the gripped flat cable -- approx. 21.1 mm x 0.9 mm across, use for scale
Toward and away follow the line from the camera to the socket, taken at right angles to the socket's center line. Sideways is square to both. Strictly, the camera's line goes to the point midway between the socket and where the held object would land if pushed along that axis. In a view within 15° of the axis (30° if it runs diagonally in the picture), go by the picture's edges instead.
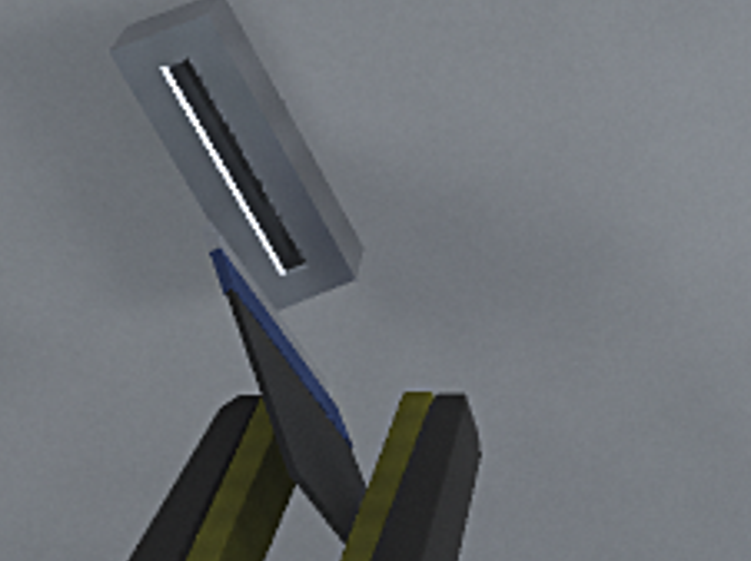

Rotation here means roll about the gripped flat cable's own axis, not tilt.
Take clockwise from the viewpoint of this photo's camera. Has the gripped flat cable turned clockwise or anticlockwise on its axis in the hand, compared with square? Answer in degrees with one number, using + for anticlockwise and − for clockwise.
13.6

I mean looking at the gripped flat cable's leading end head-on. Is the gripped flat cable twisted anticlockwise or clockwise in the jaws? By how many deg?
Clockwise, 13.6°
